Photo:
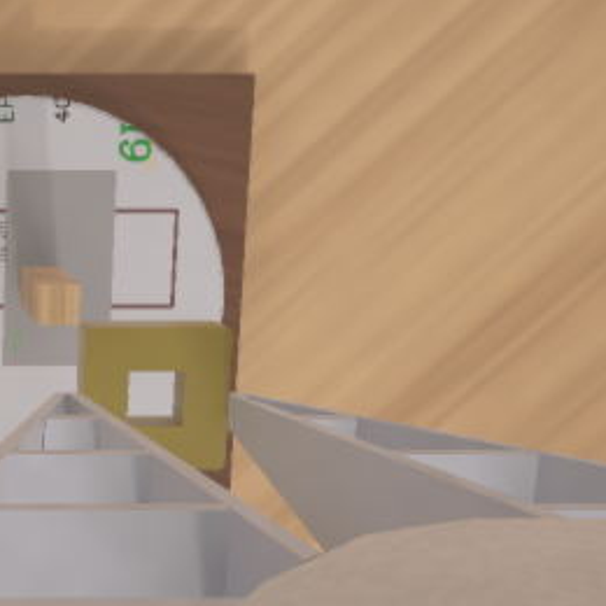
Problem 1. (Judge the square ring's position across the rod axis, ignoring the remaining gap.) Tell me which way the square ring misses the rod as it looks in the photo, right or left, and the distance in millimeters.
Right, 7.5 millimeters

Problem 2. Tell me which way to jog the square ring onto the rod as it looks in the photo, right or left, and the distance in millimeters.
Left, 7.5 millimeters

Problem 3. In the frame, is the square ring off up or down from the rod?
down

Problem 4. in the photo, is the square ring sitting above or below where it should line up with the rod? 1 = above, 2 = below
2
